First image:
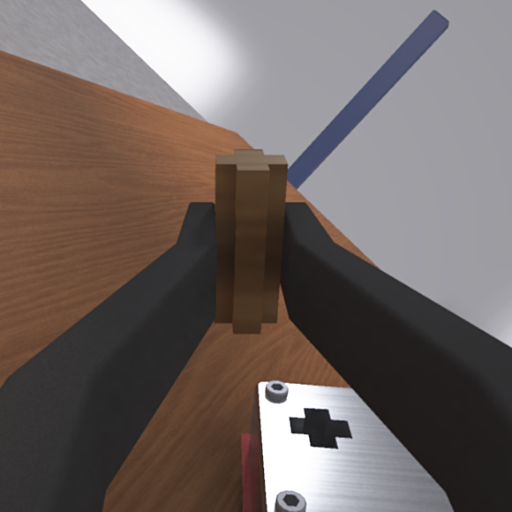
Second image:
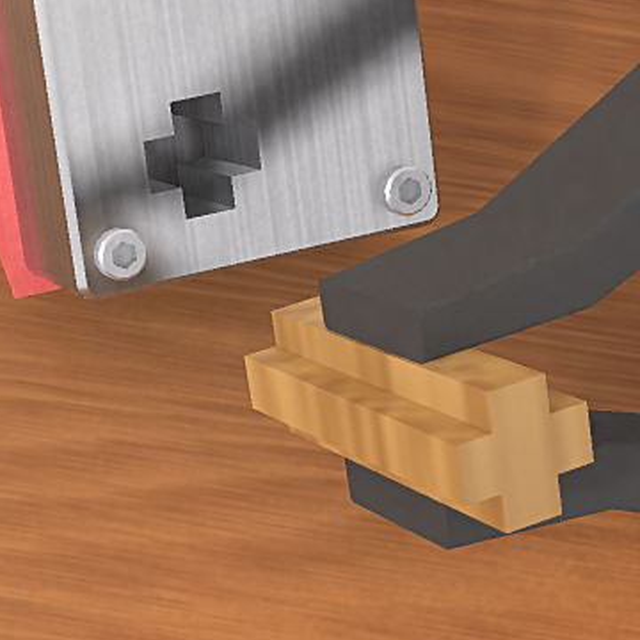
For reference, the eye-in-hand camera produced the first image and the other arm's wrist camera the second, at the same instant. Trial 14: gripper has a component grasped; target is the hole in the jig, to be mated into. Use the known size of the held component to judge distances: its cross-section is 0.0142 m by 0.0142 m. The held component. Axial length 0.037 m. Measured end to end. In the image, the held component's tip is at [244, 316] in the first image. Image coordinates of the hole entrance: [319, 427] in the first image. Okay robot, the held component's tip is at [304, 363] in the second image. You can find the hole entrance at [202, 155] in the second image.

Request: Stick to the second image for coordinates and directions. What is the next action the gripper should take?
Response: Tilt the component's rear end 5° toward the viewer, pivoting on its tip. Turn it 3° clockwise, as seen from its rear end. Move the component 19 mm toward the top of the picture and 7 mm toward the viewer. Then guide it straight in.

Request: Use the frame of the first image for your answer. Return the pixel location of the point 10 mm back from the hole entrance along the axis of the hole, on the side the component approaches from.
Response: [325, 392]

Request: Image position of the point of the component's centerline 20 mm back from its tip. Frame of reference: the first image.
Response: [247, 237]

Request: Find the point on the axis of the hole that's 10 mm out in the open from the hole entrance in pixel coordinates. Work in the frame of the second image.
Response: [238, 164]

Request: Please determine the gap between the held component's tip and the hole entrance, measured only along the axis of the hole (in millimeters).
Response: 27 mm

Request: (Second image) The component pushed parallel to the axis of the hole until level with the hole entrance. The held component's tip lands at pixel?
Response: [202, 320]

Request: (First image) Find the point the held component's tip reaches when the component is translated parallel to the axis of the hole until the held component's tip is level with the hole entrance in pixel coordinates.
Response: [236, 412]

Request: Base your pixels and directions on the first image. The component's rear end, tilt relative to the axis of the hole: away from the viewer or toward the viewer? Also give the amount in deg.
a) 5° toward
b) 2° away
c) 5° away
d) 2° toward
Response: a
